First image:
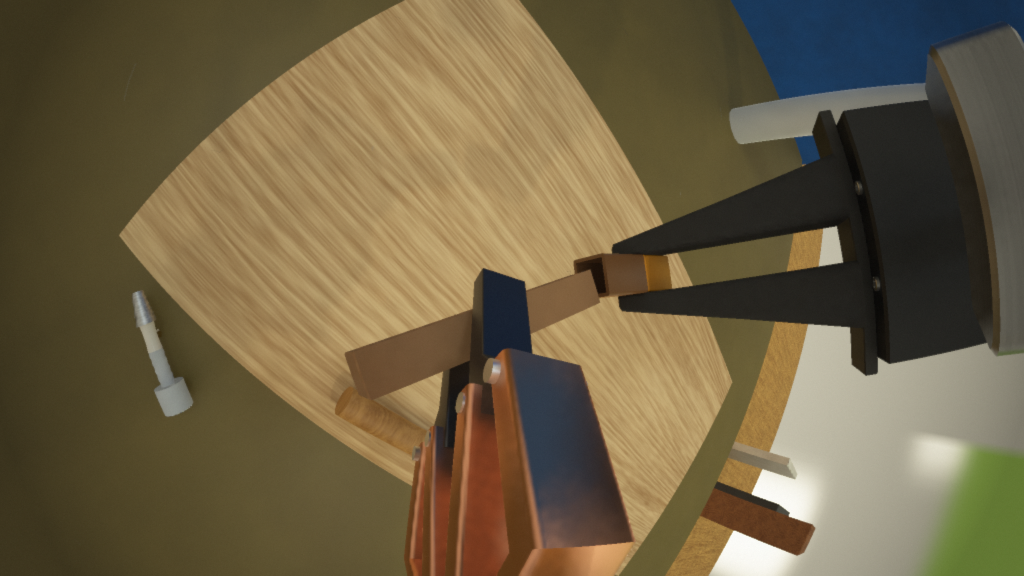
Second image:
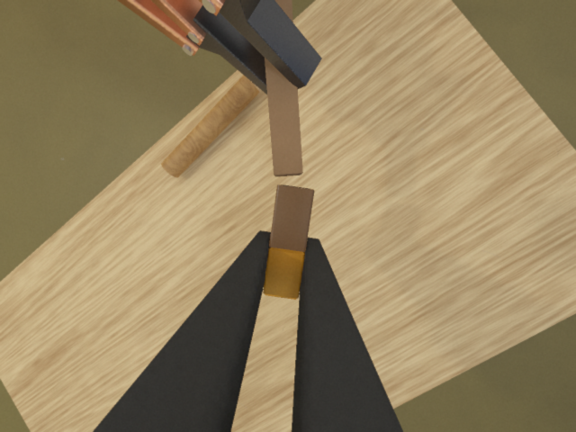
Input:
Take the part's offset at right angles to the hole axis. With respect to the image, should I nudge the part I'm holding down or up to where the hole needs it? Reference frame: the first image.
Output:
up

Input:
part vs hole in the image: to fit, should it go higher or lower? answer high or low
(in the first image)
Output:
high

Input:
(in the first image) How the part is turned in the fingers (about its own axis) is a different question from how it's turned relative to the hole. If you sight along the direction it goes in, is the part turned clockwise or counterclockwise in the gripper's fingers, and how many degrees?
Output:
Clockwise, 27 degrees

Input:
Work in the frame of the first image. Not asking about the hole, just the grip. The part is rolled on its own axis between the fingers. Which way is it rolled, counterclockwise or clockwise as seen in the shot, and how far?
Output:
Clockwise, 27°

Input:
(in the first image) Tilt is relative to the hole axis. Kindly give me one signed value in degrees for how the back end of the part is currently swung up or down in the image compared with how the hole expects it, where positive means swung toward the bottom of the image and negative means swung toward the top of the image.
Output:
+12°

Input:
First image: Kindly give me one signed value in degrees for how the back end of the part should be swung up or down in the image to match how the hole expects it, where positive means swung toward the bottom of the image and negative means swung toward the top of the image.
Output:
-12°
